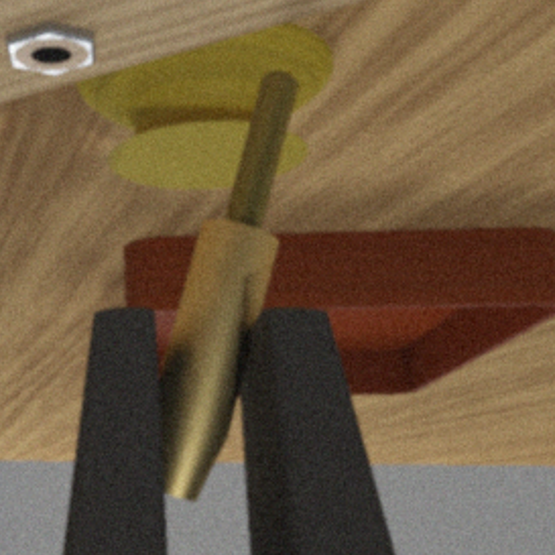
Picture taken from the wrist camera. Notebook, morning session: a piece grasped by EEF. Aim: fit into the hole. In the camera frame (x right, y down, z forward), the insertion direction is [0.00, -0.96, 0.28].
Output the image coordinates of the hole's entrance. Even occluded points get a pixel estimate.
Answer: x=51, y=55
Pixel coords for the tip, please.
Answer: x=282, y=76
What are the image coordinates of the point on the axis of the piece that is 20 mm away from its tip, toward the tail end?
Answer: x=235, y=250
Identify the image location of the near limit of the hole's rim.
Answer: x=48, y=45
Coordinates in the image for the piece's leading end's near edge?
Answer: x=283, y=71
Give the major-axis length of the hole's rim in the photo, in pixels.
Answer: 41
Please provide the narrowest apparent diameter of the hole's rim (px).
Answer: 18
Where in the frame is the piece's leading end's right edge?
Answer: x=295, y=79
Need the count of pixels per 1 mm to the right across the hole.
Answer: 9.3
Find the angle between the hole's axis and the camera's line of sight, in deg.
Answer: 65
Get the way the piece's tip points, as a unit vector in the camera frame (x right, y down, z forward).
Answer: [0.29, -0.94, 0.18]
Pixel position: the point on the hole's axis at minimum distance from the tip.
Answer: x=51, y=70
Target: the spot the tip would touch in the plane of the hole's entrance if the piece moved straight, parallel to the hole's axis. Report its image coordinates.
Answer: x=281, y=60
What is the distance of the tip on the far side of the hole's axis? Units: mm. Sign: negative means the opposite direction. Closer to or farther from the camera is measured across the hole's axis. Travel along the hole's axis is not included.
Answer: 4.8
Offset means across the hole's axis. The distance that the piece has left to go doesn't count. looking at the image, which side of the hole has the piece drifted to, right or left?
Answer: right
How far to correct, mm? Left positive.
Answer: 24.6 mm
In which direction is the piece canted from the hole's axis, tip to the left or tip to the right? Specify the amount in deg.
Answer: 17 degrees right
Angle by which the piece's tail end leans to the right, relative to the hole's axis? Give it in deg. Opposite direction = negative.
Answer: -17
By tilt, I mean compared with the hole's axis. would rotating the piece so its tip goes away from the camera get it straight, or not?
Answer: yes
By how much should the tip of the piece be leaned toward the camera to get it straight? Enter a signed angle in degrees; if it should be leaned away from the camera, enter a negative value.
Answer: -3°
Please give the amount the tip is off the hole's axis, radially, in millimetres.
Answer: 25.1
